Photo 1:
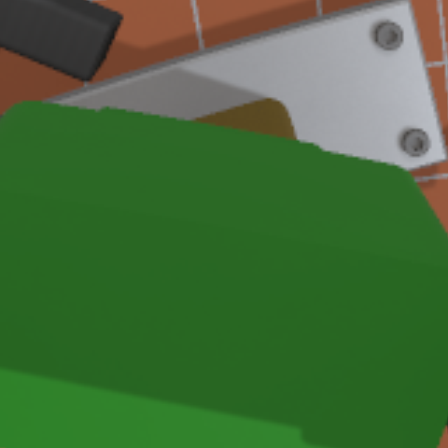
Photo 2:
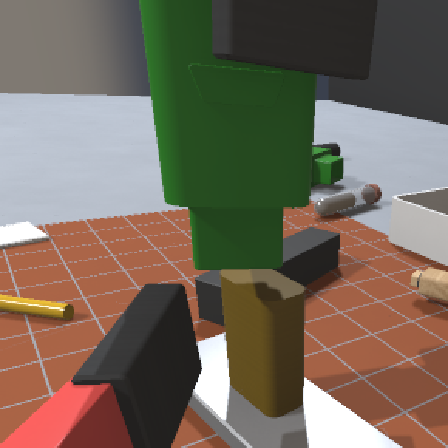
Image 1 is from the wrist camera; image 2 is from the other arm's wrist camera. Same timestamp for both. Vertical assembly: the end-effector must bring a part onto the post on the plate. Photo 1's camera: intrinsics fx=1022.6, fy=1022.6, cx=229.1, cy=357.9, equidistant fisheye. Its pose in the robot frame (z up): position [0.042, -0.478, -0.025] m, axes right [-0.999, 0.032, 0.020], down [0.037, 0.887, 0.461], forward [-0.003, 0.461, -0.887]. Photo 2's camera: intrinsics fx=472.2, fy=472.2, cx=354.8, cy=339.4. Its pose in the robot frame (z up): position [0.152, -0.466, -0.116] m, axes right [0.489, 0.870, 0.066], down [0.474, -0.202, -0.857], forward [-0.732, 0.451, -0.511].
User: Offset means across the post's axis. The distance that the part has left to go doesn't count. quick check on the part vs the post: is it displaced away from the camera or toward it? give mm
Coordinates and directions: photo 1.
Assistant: toward the camera, 8 mm
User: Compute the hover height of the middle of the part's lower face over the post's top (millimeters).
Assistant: 12 mm
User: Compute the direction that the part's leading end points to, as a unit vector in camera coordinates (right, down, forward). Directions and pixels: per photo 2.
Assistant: [-0.09, 0.86, 0.51]
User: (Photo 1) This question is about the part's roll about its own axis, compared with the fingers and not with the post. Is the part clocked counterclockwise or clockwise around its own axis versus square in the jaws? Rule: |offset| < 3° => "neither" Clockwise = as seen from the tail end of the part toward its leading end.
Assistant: clockwise
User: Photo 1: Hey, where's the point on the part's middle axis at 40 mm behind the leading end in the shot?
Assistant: (191, 323)
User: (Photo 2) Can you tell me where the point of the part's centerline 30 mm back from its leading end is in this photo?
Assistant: (228, 105)
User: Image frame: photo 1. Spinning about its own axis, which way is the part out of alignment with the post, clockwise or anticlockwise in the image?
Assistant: It's out clockwise.
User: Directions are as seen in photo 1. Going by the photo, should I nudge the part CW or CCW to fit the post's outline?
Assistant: Nudge it 28° CCW.
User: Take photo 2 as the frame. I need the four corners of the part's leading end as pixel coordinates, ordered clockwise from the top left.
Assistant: (192, 225), (265, 225), (283, 268), (194, 271)
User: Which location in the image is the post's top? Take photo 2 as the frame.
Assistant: (261, 280)
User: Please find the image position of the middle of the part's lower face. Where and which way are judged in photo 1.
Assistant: (199, 189)
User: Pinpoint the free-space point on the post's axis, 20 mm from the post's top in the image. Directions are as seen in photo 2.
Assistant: (258, 204)
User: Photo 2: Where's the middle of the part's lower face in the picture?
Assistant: (234, 245)
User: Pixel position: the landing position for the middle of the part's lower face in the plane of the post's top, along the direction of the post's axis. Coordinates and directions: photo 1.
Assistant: (199, 163)
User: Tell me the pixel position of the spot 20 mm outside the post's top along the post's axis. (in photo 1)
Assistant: (234, 264)
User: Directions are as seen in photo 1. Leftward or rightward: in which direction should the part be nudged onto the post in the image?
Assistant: Rightward
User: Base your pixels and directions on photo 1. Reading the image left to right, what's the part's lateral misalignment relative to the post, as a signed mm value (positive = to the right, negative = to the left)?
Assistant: -4 mm
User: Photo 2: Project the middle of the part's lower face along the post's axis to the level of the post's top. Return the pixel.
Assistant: (237, 291)
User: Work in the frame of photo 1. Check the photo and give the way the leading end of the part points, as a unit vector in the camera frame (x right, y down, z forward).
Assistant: [-0.01, -0.48, 0.88]
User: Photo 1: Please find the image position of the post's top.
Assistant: (231, 213)
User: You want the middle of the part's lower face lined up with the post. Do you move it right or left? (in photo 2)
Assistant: right
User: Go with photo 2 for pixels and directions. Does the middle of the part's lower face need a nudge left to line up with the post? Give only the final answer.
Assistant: no
